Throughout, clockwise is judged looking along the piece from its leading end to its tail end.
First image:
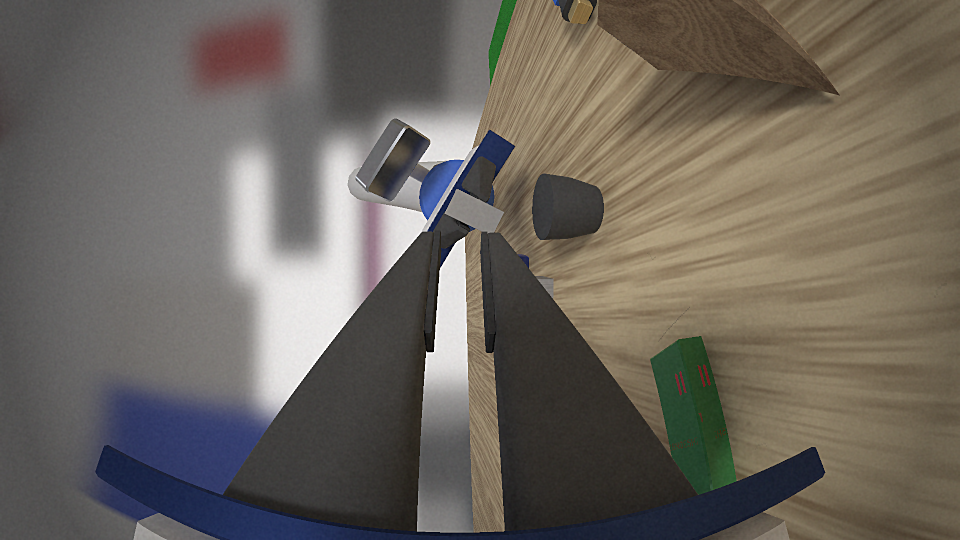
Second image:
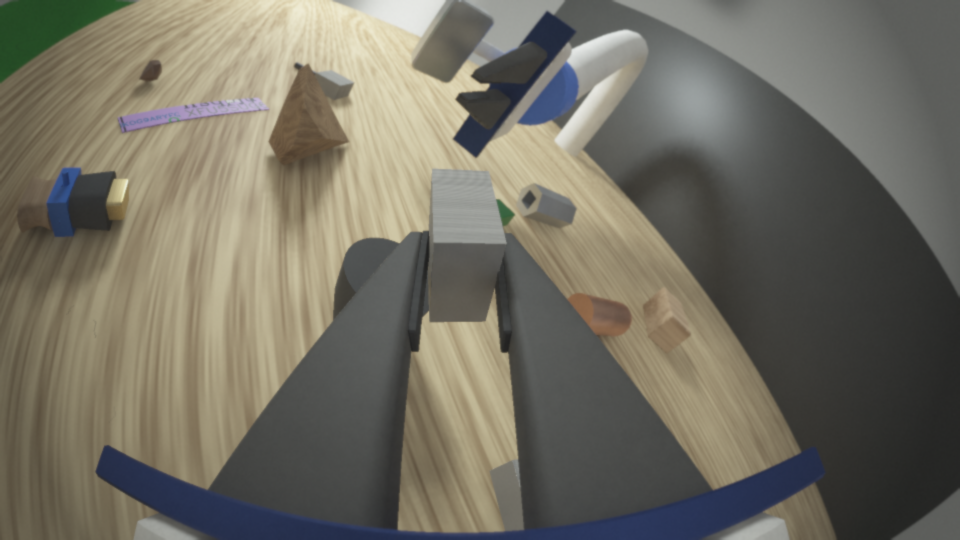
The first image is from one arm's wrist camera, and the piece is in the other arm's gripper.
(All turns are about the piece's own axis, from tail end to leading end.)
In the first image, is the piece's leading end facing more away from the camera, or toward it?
toward

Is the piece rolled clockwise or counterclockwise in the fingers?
counterclockwise

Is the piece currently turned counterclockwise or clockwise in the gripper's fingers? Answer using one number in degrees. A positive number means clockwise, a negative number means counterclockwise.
-5.1
